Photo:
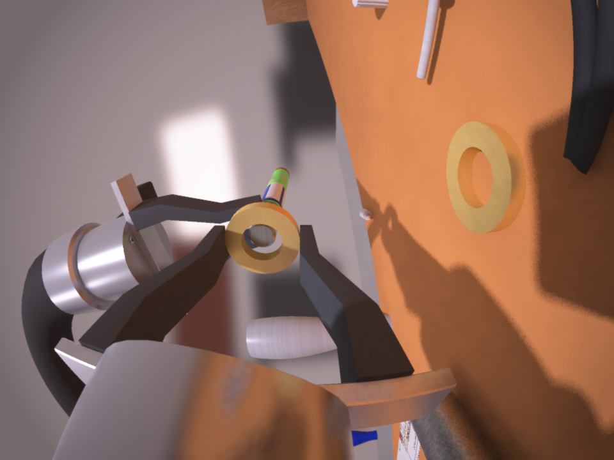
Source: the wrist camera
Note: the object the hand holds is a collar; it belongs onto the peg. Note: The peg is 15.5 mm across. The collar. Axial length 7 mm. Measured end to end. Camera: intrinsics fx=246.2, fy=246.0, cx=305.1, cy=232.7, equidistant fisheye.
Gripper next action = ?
It's lined up and straight, so push it straight on.
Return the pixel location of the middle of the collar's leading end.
(263, 236)
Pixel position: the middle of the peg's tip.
(261, 236)
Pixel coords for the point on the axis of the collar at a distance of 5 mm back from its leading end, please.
(262, 241)
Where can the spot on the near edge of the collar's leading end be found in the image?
(273, 203)
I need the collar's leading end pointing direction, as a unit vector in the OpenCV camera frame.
[-0.01, -0.47, 0.88]
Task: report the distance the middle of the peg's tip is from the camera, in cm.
13.4 cm
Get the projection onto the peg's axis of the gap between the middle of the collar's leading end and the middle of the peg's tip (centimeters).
0.3
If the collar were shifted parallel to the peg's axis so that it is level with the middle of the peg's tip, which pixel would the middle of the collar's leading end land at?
(264, 233)
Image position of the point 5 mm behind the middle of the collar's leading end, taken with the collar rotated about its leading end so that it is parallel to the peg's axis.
(262, 240)
